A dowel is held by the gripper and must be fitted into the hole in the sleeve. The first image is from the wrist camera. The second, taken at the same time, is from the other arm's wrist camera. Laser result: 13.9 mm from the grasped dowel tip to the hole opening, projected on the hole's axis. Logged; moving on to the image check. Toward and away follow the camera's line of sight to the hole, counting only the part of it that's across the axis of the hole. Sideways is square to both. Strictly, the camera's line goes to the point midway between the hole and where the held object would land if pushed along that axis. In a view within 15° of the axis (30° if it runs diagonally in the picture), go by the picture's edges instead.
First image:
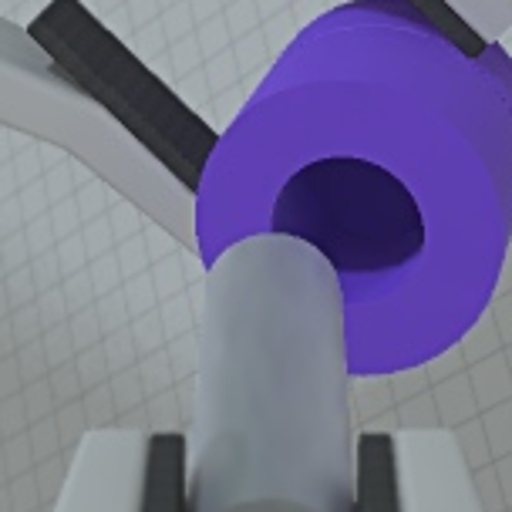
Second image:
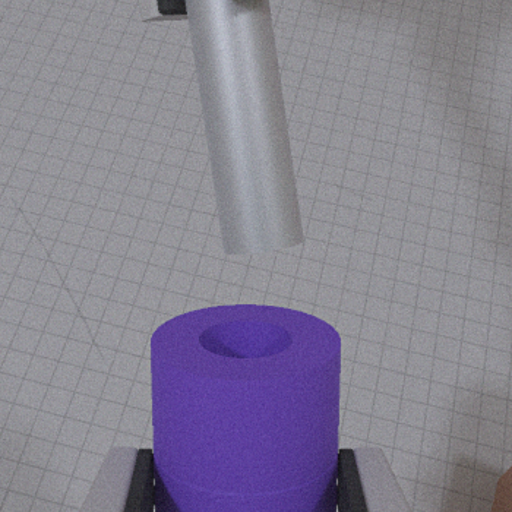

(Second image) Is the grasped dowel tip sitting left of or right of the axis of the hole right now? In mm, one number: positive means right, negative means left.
2.4
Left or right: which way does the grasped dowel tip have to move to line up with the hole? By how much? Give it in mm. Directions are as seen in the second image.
Left, 2.4 mm
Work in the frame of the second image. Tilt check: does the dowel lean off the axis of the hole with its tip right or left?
Right
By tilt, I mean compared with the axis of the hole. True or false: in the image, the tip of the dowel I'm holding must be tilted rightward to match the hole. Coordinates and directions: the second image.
False
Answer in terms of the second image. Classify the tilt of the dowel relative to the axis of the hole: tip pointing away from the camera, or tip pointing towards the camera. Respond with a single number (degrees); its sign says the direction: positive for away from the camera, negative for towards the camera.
-9
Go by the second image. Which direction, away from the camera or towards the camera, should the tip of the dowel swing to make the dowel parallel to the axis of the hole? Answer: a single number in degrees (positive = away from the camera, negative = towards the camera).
9
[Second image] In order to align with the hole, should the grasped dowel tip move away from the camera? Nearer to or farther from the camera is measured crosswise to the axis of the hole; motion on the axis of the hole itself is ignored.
Yes
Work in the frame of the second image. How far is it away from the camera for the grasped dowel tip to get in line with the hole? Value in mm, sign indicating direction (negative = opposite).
2.2
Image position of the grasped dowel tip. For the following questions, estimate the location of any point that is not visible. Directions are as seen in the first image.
x=272, y=298
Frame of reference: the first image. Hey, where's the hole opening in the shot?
x=347, y=230
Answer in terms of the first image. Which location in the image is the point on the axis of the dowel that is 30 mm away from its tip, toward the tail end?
x=270, y=500
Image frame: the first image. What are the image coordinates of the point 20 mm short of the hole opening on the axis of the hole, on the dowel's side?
x=296, y=333
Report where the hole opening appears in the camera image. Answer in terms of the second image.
x=245, y=338
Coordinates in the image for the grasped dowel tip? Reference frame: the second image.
x=263, y=246
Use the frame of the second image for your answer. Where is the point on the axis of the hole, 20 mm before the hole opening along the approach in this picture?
x=245, y=196
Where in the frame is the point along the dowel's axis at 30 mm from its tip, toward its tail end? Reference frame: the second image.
x=229, y=16
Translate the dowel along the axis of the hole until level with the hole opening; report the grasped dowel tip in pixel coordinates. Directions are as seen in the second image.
x=263, y=345
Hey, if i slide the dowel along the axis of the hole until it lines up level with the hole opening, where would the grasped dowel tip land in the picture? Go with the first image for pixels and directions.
x=309, y=229
